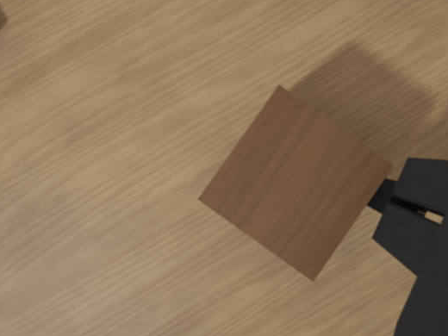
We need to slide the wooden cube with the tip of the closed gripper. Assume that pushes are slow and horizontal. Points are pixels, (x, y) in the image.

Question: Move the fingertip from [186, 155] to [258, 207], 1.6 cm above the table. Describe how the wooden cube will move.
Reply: It slides, and turns counterclockwise by about 25° (seen from above).

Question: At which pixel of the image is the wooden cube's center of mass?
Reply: [291, 177]
